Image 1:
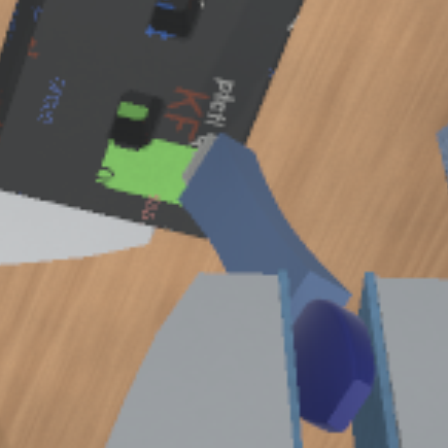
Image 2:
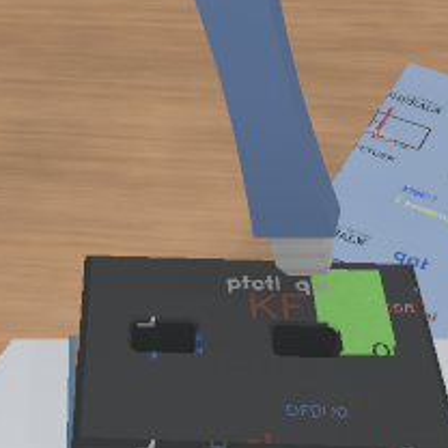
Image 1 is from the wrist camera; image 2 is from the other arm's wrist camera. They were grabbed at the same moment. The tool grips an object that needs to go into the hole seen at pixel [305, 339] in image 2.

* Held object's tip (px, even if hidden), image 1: [206, 158]
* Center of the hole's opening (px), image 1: [136, 121]
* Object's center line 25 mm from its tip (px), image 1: [251, 236]
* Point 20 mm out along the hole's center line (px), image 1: [144, 230]
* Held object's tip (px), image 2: [308, 267]
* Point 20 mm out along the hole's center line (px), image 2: [327, 182]
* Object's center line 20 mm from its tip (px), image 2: [269, 116]
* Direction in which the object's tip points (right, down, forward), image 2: [0.29, 0.80, 0.53]
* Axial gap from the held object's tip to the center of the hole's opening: 2 mm
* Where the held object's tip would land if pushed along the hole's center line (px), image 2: [306, 284]
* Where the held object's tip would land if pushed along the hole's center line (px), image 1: [204, 145]
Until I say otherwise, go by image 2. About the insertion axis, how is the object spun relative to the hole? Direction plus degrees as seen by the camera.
CW 15.6°
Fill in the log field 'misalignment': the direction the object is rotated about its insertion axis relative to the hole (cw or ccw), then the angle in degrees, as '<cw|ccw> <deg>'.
cw 15.6
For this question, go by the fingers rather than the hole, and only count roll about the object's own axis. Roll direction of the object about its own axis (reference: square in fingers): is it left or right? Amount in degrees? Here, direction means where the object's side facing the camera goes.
30.1° left
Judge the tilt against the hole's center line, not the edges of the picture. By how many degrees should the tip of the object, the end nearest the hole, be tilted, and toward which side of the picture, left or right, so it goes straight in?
16.5° to the left
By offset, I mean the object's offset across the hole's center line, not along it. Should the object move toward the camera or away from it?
toward
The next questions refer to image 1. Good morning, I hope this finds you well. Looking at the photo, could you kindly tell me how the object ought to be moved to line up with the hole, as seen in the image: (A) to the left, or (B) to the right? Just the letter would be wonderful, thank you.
A
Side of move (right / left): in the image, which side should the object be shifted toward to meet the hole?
Left
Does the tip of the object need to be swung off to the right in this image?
Yes.
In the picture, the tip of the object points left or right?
left
